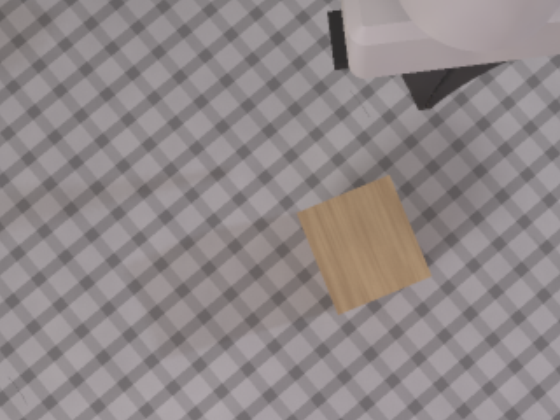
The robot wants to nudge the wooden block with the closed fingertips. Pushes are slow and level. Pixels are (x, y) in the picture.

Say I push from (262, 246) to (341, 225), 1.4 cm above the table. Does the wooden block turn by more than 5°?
Yes
